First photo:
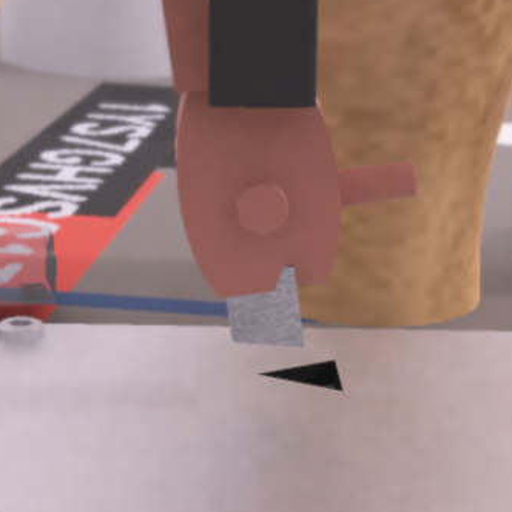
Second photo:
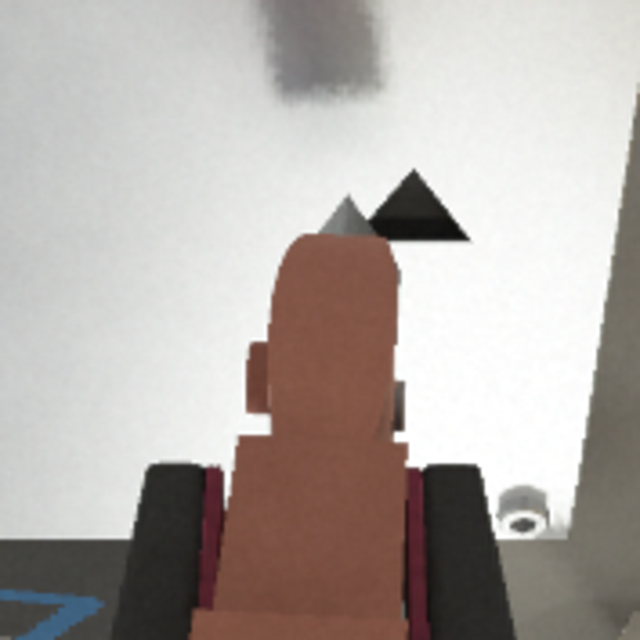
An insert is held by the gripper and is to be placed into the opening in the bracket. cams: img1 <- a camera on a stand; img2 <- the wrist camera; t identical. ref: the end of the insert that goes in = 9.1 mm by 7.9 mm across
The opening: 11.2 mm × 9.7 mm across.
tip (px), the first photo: (278, 336)
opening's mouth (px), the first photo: (311, 374)
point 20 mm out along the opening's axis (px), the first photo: (319, 209)
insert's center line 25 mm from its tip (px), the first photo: (250, 124)
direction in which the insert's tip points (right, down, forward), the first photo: [0.09, 0.95, 0.31]
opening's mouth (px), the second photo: (411, 218)
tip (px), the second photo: (347, 240)
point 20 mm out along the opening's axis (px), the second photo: (418, 403)
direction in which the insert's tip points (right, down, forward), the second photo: [0.06, -0.61, 0.79]
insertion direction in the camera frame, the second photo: [0.00, -0.74, 0.68]
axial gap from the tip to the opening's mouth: 7 mm
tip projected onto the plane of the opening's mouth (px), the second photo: (347, 183)
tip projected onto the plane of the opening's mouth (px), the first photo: (276, 390)

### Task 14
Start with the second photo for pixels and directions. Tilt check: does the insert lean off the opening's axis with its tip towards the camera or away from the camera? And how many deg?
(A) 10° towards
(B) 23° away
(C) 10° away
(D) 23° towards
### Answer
C

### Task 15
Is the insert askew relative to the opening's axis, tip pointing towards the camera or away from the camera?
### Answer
away

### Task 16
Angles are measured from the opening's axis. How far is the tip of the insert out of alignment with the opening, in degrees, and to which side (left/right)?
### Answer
3 degrees, right

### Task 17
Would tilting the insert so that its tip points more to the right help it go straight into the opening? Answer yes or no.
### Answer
no

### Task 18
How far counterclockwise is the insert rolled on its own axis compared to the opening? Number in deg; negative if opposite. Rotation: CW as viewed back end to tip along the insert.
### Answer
0

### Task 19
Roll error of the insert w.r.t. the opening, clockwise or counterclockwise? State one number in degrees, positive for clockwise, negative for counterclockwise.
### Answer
0

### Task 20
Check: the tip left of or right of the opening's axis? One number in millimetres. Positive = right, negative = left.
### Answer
-5

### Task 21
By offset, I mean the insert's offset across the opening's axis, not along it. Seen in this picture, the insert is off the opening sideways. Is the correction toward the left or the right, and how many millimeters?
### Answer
Toward the right, 5 mm

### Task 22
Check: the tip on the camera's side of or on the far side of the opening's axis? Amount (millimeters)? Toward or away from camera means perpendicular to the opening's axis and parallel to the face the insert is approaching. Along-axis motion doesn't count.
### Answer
camera's side, 5 mm

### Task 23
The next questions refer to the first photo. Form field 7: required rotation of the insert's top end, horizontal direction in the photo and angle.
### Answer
Right, 9°

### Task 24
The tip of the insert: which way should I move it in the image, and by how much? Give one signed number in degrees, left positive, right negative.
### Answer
9°
